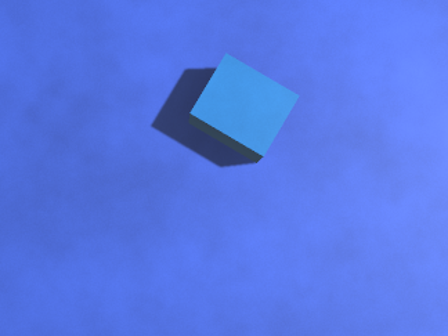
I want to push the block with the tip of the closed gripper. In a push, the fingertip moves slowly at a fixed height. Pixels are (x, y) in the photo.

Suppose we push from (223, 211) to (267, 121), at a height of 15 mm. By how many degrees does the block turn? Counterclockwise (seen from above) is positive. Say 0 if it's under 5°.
30
